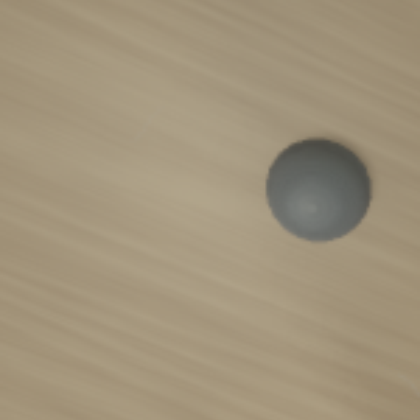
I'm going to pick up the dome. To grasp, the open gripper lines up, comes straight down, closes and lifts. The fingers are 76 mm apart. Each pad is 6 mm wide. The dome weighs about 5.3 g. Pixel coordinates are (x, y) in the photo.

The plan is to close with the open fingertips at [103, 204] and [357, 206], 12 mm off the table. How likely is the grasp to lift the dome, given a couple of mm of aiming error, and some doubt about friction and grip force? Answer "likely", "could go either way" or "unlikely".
could go either way
